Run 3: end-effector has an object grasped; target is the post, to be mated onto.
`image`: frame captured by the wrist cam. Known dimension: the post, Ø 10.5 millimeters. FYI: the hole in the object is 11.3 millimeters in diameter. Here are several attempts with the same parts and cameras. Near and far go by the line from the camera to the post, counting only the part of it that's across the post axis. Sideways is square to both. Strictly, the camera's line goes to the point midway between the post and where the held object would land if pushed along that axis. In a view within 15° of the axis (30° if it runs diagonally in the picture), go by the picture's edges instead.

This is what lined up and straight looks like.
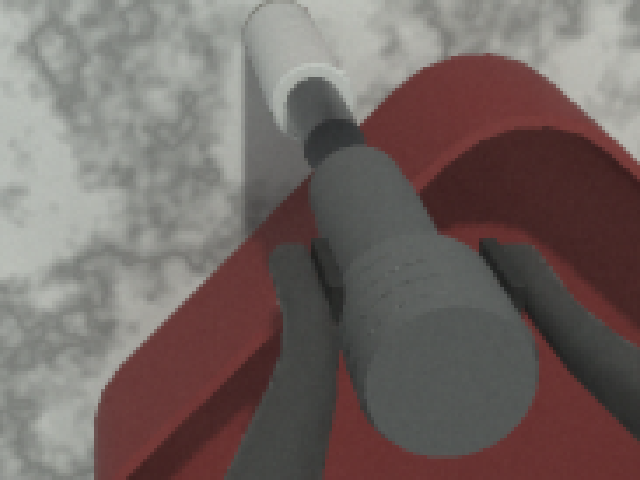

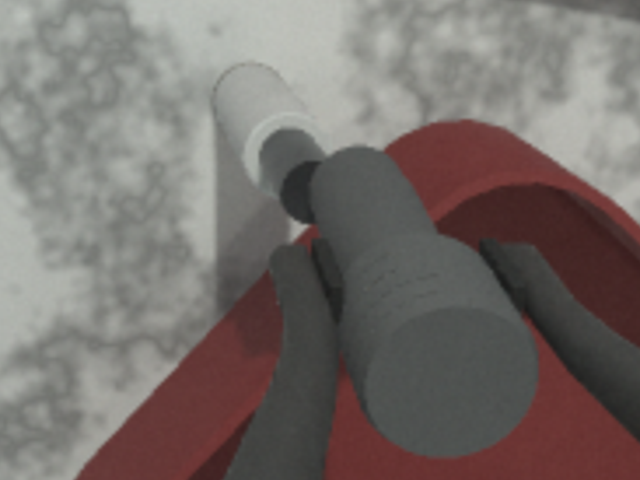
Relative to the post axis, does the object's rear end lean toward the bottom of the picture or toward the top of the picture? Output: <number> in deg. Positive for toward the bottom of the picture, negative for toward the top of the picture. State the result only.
6
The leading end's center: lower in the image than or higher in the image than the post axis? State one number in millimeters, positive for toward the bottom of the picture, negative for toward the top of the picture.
-0.7
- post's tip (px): (313, 192)
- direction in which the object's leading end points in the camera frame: [0.00, -0.37, 0.93]

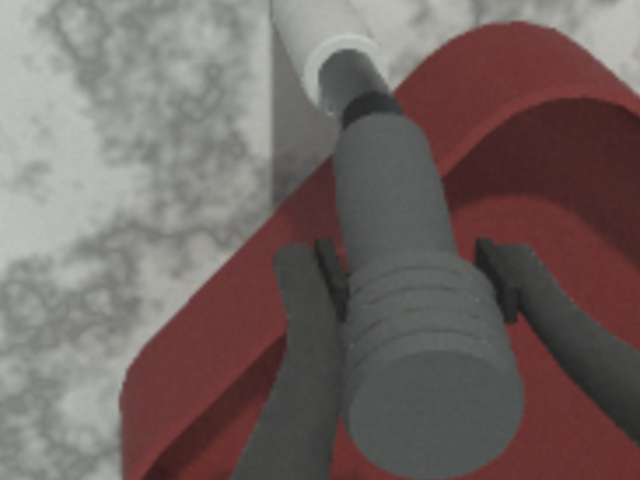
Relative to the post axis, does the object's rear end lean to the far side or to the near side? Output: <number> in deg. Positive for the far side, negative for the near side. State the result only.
5
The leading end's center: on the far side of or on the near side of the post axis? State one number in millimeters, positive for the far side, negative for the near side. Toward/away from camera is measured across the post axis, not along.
-0.8
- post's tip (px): (372, 122)
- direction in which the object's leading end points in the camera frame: [0.08, -0.53, 0.85]

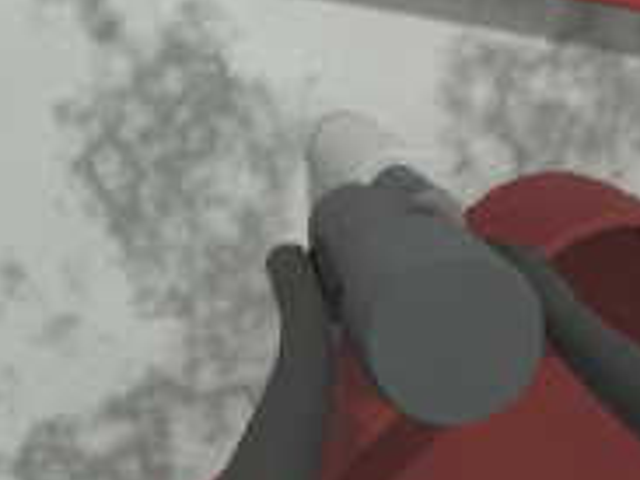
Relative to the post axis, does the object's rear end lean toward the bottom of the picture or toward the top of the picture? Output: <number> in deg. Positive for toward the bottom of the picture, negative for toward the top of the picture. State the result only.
0
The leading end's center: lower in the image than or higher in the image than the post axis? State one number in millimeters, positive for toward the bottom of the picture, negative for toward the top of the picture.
0.9
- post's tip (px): (432, 222)
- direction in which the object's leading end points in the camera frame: [0.00, -0.20, 0.98]

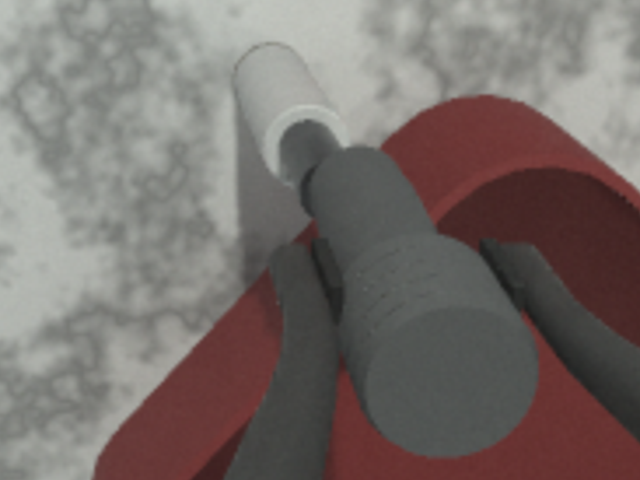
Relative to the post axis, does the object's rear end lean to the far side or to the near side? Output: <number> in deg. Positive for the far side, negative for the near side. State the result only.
2
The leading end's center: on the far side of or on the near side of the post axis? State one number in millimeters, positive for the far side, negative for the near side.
-0.3
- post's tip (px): (331, 191)
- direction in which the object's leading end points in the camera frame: [0.00, -0.37, 0.93]

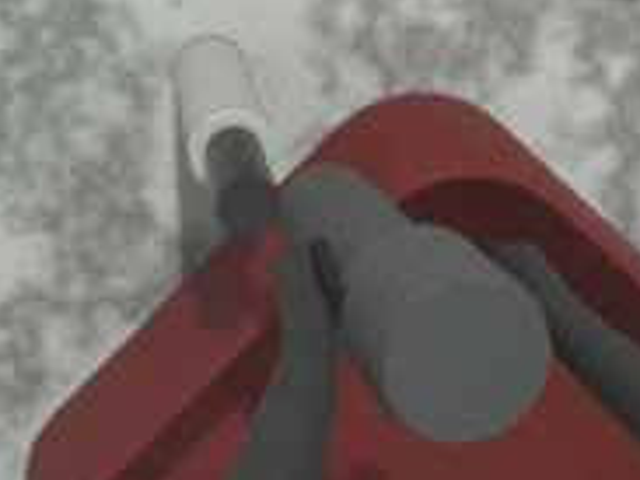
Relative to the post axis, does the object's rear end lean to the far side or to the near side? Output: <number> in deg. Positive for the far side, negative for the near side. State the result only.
-3
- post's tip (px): (248, 206)
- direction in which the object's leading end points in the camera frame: [-0.10, -0.29, 0.95]

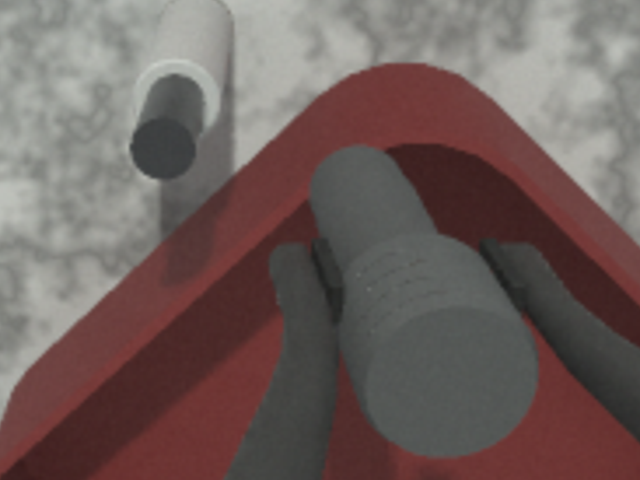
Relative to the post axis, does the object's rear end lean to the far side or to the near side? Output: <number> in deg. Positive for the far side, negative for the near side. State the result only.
0
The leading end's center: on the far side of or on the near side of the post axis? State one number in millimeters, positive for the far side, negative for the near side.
3.9
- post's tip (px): (162, 149)
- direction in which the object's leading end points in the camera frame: [0.00, -0.37, 0.93]

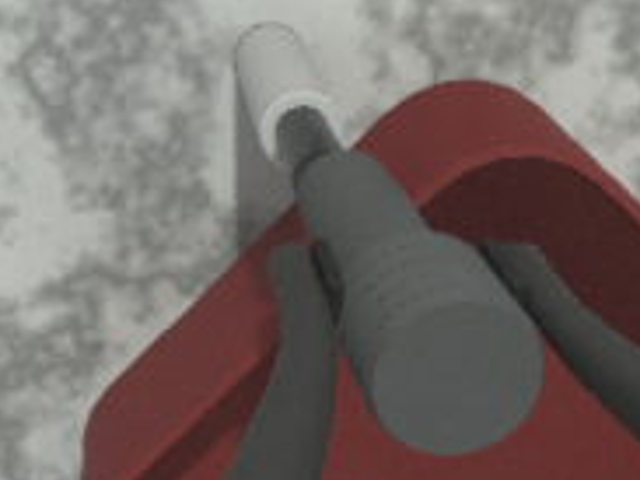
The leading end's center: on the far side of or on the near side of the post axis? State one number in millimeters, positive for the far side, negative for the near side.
-3.8
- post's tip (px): (322, 179)
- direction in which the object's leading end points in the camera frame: [-0.04, -0.36, 0.93]
